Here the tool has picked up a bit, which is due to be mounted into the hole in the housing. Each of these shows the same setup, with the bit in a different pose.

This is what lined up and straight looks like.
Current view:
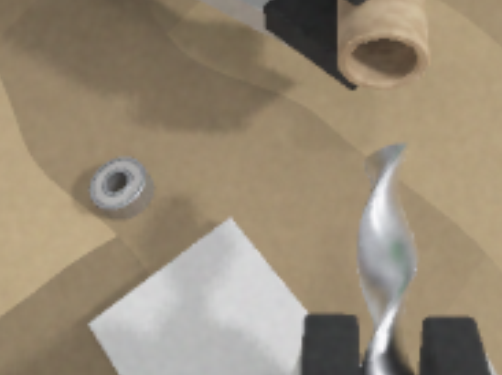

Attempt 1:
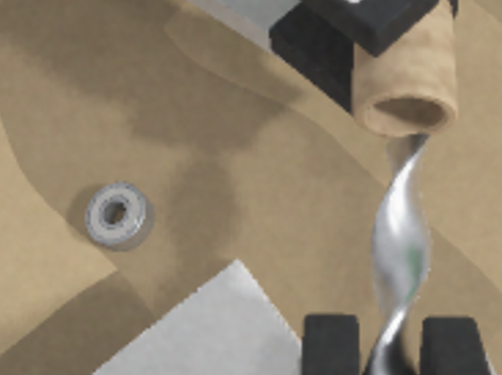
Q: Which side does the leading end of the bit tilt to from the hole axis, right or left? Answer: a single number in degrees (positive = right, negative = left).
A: 4.4

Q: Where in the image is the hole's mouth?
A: [405, 117]

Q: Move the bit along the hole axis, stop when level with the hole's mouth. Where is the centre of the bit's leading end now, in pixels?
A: [408, 127]

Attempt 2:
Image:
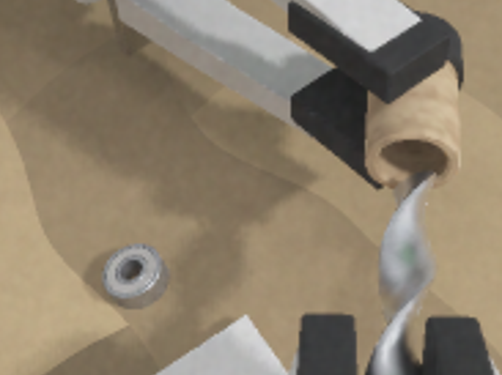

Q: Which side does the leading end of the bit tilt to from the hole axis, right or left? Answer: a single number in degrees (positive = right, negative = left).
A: 3.1

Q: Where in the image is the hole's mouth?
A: [412, 164]

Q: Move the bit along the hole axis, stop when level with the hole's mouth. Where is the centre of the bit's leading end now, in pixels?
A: [414, 177]

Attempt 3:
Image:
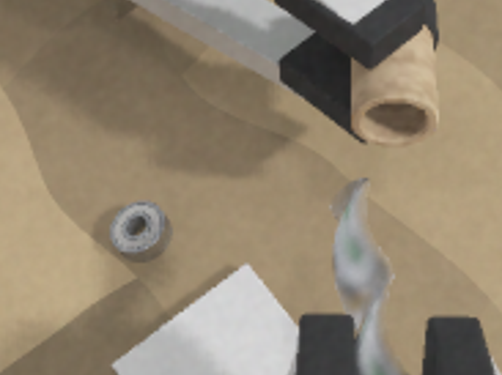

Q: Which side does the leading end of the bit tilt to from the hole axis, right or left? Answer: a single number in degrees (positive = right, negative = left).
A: -7.5

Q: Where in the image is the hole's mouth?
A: [394, 123]

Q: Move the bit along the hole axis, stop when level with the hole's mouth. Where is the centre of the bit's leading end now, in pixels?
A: [350, 118]

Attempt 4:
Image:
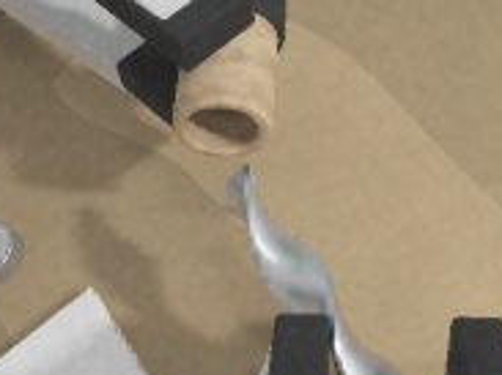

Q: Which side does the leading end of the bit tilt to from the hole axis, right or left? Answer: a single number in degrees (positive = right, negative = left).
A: -33.2

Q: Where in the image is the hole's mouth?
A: [221, 131]

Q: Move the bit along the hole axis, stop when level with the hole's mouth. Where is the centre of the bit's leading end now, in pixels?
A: [237, 146]

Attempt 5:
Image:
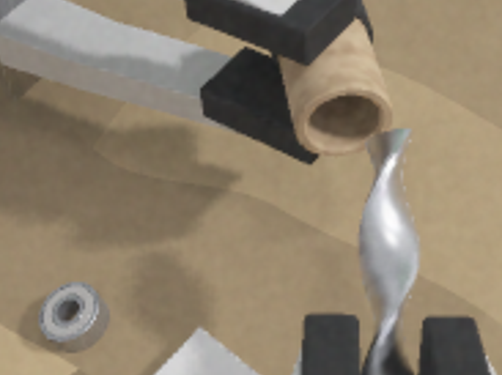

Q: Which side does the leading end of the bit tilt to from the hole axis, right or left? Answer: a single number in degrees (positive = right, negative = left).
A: 15.1

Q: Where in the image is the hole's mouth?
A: [345, 124]

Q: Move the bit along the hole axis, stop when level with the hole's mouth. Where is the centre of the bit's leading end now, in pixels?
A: [380, 110]

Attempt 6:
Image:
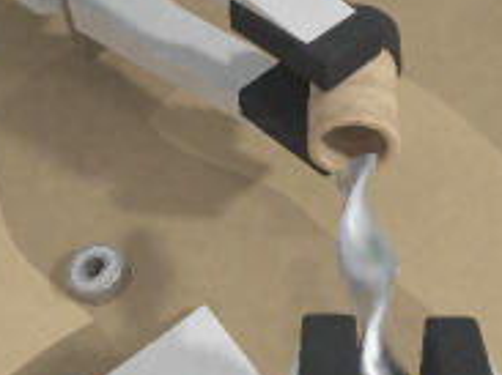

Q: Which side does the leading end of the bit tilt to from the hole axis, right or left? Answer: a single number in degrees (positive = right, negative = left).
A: -6.1

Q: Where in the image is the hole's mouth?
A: [353, 149]

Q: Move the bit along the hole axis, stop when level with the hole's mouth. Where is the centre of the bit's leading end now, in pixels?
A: [355, 134]

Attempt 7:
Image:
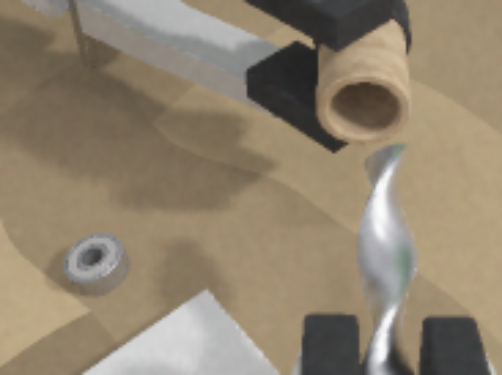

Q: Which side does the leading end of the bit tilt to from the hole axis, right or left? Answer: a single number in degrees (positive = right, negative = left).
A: 0.9

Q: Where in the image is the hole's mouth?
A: [364, 111]

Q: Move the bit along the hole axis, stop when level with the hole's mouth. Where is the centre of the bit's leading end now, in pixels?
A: [383, 113]
